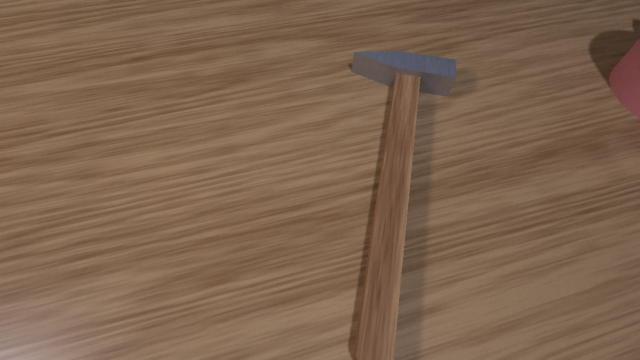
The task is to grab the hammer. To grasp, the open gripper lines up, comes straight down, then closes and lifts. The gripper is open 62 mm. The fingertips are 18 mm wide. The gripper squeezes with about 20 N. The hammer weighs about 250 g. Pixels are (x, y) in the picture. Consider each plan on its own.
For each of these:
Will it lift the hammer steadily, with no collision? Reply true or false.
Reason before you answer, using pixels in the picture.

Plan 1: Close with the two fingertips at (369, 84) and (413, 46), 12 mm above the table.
Way in: clear.
The fingers overlap it by 9 mm from their tips.
Width at the pads: 27 mm
Once gripped, the pads press on it about 10° from head-on.
Weight: about 250 g
Center of mass: (409, 86), 25 mm horizontally from the middle of where it's gripped
The pads can hold that.
Answer: true

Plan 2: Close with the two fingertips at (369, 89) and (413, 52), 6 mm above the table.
Way in: clear.
The fingers overlap it by 14 mm from their tips.
Width at the pads: 27 mm
Once gripped, the pads press on it about 10° from head-on.
Weight: about 250 g
Center of mass: (409, 86), 24 mm horizontally from the middle of where it's gripped
The pads can hold that.
Answer: true

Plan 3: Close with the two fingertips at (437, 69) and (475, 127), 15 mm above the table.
Way in: a finger hits the hammer at (428, 65).
Answer: false
